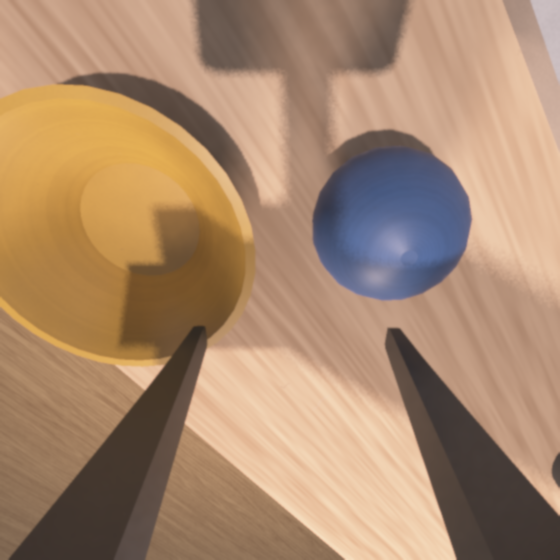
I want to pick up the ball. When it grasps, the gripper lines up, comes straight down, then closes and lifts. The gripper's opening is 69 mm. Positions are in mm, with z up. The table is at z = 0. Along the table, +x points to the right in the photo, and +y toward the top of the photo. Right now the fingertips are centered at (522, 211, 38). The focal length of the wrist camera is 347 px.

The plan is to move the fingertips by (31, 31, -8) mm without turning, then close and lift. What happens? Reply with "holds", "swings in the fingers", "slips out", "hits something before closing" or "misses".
holds

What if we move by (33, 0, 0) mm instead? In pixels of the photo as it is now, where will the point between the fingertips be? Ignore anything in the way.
(381, 336)

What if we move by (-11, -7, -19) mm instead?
(269, 319)

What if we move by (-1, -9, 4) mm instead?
(293, 361)

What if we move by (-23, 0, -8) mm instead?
(238, 321)

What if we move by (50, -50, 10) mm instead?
(409, 443)

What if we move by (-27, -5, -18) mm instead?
(233, 316)

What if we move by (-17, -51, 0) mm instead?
(256, 422)
